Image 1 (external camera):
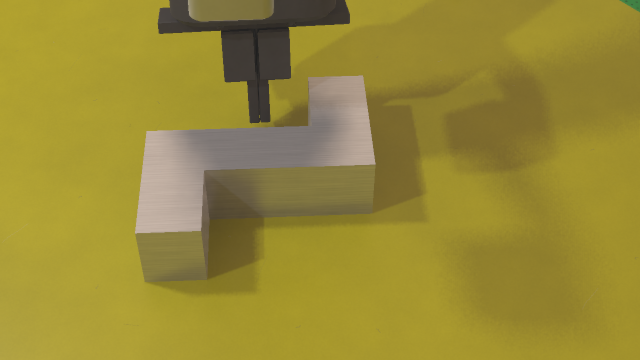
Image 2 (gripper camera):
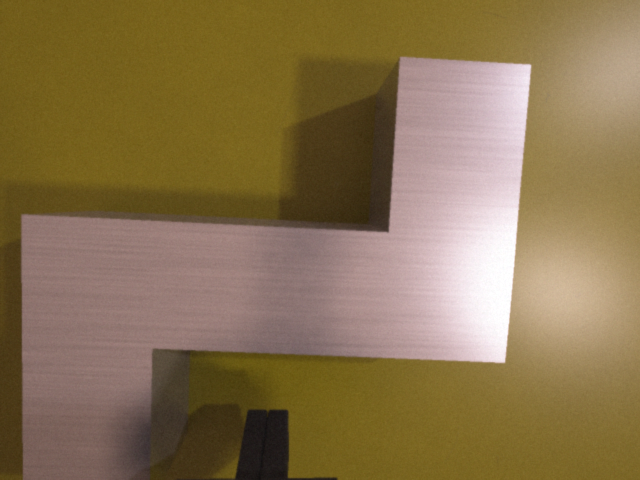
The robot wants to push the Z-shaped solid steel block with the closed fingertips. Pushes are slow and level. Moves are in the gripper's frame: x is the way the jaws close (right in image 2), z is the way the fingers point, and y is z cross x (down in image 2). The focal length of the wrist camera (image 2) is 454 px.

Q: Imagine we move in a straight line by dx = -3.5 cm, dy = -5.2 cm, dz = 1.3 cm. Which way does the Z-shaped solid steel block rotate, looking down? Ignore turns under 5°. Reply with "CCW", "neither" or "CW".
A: CW
